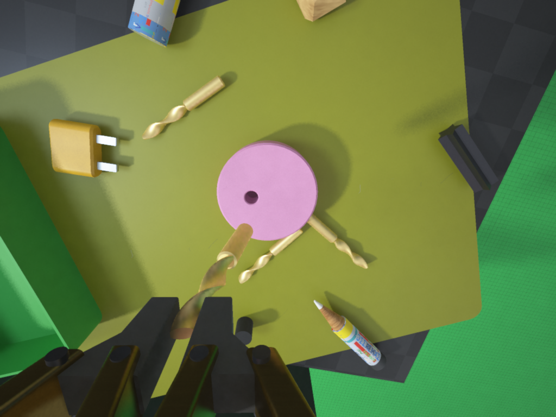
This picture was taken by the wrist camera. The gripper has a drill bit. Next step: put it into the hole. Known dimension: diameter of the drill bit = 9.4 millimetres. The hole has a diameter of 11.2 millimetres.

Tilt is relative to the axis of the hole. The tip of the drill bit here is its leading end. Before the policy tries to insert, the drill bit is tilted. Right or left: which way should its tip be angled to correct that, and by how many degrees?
Left, 9 degrees

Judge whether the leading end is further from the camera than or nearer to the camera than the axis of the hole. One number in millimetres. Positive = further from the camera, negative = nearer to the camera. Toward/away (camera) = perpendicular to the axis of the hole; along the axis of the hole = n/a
-0.5

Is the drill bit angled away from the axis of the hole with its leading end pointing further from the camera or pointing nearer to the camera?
Nearer

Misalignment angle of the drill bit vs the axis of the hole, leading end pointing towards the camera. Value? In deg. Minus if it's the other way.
3

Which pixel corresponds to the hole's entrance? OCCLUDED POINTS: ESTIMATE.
[251, 197]

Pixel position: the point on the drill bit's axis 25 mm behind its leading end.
[233, 250]

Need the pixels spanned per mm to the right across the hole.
1.2

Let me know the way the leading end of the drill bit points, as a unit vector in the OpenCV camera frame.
[0.13, -0.32, 0.94]

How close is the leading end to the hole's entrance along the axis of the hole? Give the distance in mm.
Can't tell exactly at this size: roughly 62 to 85 mm. A closer look would settle it.

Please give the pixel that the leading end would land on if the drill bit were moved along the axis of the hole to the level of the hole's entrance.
[252, 197]

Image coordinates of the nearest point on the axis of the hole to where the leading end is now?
[243, 230]

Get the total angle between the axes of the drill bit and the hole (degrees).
9
